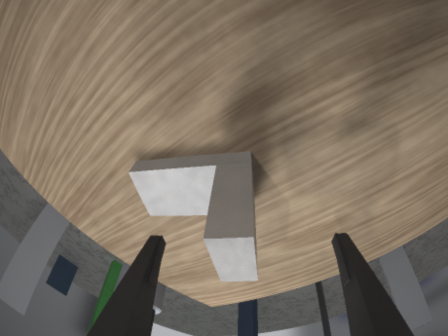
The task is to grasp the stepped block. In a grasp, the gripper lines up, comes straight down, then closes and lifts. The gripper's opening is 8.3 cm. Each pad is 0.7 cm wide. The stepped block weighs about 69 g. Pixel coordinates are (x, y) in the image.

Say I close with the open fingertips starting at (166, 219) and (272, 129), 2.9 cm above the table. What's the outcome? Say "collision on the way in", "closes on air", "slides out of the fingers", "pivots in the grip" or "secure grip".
slides out of the fingers
